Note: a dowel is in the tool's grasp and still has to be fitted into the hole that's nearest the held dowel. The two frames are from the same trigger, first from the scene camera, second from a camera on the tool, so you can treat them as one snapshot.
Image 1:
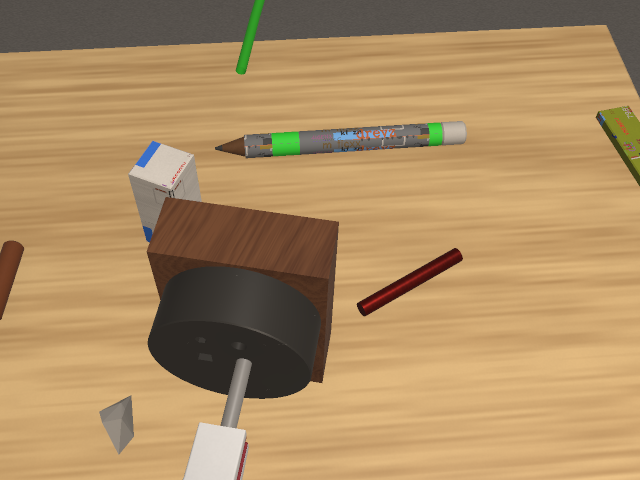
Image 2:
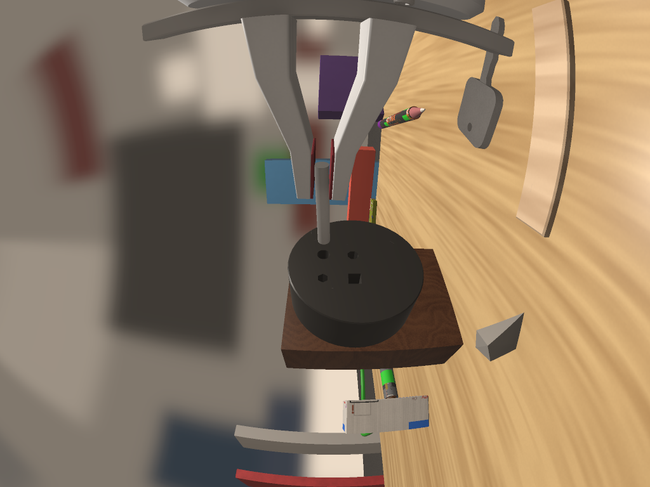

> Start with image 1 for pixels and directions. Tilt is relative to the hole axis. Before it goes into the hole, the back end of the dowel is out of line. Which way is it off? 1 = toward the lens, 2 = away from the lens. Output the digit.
1

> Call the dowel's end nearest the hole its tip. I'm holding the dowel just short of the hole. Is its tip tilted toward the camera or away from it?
Away from the camera.

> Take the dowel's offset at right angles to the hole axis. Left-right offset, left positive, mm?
-3.0 mm

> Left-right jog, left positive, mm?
3.0 mm
